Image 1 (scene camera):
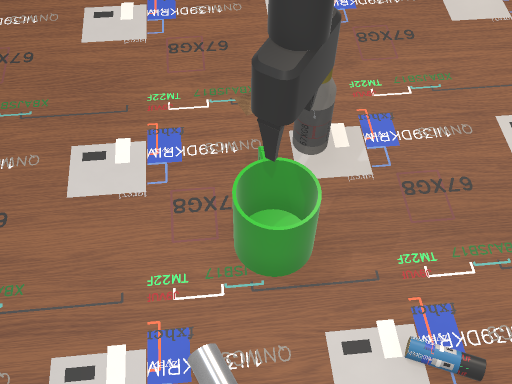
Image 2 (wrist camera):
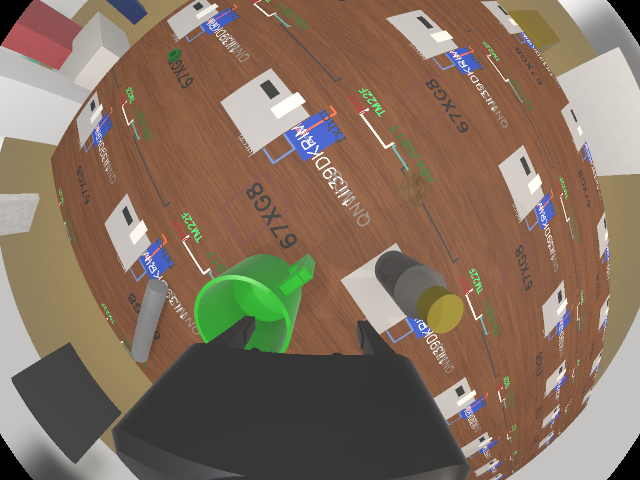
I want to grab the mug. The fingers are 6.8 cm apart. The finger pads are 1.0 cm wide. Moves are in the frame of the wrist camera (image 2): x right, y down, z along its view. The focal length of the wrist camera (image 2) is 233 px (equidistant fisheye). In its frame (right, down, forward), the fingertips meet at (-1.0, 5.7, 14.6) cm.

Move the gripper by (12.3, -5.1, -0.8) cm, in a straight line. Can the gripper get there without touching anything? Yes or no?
No
